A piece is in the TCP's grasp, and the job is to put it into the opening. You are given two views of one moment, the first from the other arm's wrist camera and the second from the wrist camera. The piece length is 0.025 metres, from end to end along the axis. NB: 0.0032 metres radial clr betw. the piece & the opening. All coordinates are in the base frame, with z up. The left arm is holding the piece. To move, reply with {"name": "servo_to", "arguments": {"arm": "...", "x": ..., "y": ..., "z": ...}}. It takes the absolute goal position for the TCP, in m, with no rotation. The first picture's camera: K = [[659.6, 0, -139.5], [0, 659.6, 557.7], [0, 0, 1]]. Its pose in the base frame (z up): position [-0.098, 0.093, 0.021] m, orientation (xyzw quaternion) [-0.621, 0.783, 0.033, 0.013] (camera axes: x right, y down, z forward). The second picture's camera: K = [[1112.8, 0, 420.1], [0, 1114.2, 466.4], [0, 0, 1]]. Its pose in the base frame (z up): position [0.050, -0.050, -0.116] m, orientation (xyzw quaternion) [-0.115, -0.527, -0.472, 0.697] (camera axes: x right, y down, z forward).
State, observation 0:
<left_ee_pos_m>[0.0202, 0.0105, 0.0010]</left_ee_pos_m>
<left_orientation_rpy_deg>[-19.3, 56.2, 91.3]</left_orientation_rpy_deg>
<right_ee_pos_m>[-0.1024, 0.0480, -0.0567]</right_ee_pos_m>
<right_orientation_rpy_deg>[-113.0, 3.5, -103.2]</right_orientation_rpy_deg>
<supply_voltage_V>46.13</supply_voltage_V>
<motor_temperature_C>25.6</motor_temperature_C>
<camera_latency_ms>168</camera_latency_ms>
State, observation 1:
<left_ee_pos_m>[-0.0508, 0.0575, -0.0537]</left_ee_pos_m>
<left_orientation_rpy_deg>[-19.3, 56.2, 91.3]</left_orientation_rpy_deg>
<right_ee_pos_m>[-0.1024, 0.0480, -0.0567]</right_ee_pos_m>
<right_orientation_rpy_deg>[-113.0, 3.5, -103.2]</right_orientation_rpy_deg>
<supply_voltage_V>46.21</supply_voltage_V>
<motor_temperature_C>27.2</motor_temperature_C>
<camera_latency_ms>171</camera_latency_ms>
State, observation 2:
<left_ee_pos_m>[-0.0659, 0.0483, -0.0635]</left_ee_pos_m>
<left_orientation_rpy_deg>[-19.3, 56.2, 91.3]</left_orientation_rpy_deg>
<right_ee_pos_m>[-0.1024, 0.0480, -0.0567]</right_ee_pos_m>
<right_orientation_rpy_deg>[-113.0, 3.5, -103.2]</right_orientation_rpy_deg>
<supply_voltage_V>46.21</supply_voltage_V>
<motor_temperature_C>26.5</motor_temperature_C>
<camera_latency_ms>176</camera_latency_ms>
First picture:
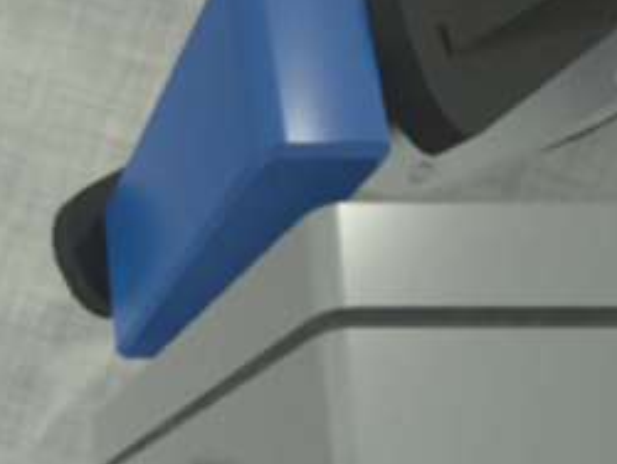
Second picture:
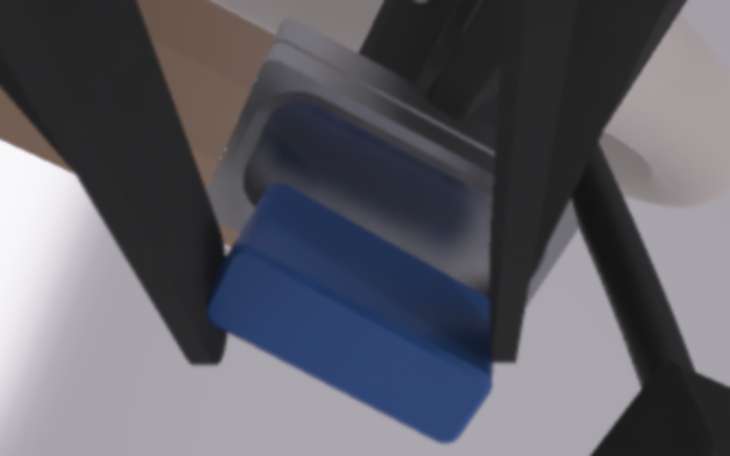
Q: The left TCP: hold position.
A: {"name": "servo_to", "arguments": {"arm": "left", "x": -0.0659, "y": 0.0483, "z": -0.0635}}

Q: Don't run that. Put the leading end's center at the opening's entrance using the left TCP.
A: {"name": "servo_to", "arguments": {"arm": "left", "x": -0.0753, "y": 0.0440, "z": -0.0630}}
